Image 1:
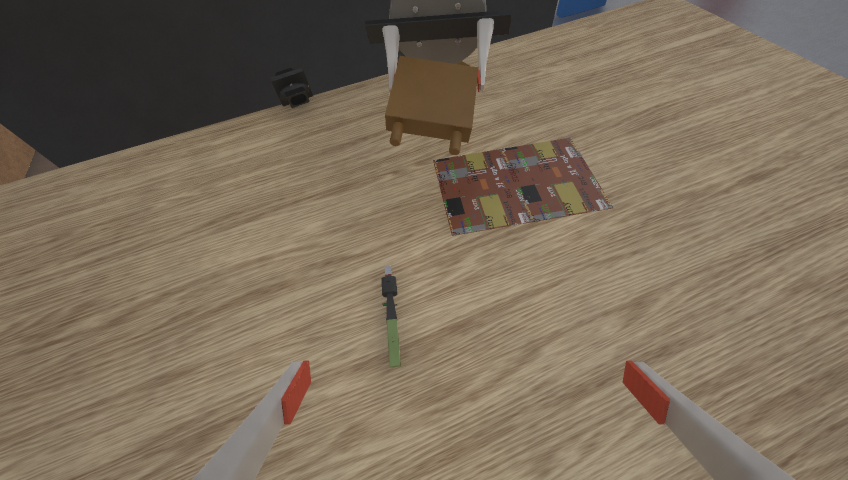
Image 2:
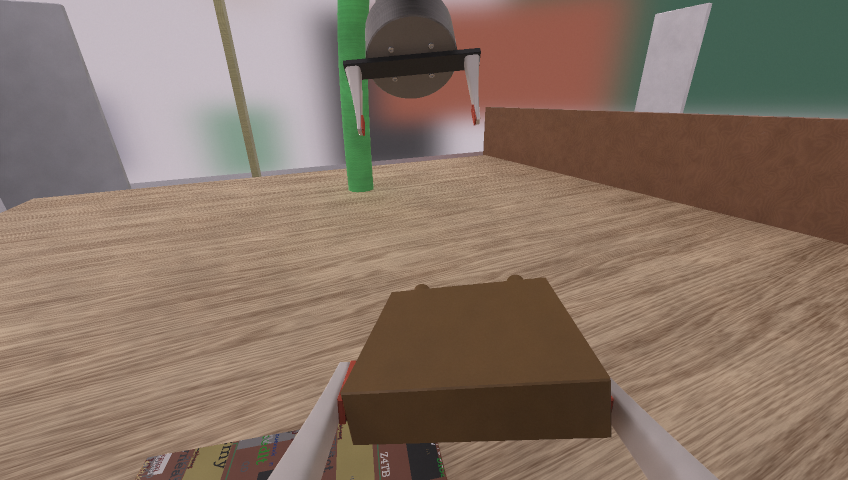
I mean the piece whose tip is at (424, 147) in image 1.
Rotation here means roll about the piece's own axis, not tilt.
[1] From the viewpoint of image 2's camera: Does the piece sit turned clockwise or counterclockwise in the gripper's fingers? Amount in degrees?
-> Counterclockwise, 9 degrees

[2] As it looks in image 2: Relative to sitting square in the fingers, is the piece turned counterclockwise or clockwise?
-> Counterclockwise

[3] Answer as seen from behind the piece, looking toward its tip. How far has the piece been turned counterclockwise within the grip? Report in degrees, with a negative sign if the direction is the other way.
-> 9
